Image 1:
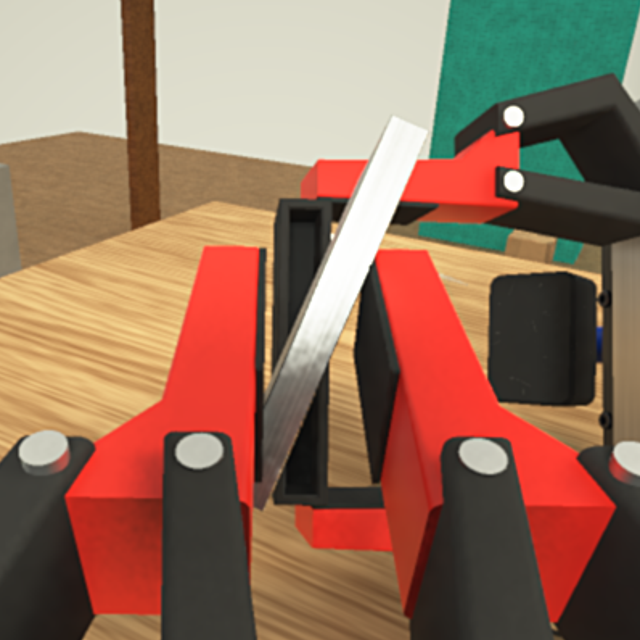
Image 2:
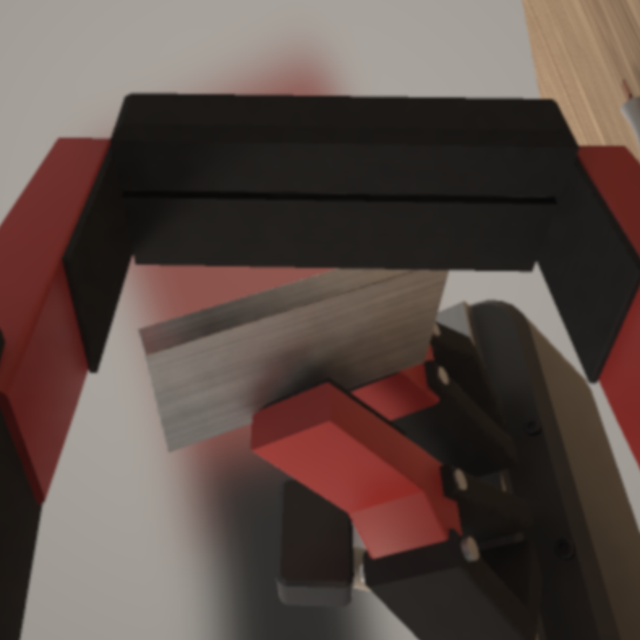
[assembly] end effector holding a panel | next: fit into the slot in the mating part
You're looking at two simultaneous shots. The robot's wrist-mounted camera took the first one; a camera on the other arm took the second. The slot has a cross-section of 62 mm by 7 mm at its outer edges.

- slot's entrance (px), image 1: (303, 350)
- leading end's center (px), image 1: (311, 324)
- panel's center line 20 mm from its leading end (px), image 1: (319, 318)
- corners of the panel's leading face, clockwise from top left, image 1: (358, 180), (385, 192), (263, 472), (235, 460)
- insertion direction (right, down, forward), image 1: [-0.04, 0.05, 1.00]
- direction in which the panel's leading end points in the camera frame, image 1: [0.00, 0.05, 1.00]
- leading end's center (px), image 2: (301, 292)
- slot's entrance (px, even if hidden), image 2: (331, 245)
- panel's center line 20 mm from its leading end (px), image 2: (299, 353)
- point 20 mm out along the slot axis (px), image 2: (325, 318)
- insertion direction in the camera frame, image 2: [0.00, -0.73, -0.69]
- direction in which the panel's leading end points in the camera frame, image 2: [0.00, -0.70, -0.71]
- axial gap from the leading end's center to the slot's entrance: 1.21 cm
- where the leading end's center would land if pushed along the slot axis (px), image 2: (303, 246)
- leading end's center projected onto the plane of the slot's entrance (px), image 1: (305, 328)
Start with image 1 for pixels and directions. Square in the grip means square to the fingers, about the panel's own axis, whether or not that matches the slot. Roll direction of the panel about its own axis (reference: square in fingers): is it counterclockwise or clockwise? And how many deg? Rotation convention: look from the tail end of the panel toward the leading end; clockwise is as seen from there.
23° clockwise
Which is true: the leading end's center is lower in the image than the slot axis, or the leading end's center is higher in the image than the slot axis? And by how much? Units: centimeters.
0.48 cm higher
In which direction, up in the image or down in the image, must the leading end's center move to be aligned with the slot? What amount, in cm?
0.48 cm down
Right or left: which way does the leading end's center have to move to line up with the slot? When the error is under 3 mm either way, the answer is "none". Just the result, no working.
none
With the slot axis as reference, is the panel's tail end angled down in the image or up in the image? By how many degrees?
0°
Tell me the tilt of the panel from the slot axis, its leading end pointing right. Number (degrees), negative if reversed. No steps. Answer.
+2
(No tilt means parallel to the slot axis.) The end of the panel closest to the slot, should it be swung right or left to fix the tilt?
It should be swung left.
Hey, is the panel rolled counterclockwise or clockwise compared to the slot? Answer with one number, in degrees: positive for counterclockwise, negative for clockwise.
-23
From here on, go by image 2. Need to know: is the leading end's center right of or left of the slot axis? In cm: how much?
0.48 cm left
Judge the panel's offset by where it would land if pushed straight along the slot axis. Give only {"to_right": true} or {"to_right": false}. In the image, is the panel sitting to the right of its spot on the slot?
{"to_right": false}
